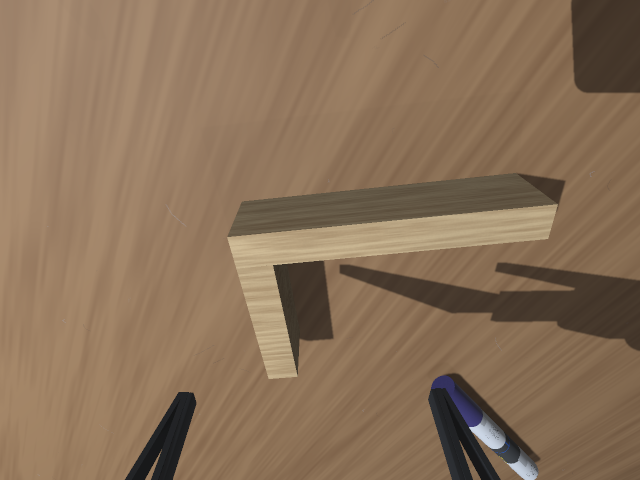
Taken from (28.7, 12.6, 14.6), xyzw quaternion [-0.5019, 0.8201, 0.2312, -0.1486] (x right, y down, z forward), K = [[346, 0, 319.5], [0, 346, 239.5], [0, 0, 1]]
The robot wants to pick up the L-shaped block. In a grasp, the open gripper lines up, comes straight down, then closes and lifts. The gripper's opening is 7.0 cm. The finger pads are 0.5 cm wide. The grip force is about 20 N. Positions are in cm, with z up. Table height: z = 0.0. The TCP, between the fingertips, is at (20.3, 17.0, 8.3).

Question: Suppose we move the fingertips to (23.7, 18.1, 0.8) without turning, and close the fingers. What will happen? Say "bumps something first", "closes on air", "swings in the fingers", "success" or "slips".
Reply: bumps something first

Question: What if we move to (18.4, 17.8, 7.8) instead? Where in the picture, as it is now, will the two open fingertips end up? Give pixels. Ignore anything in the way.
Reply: (214, 420) and (417, 417)
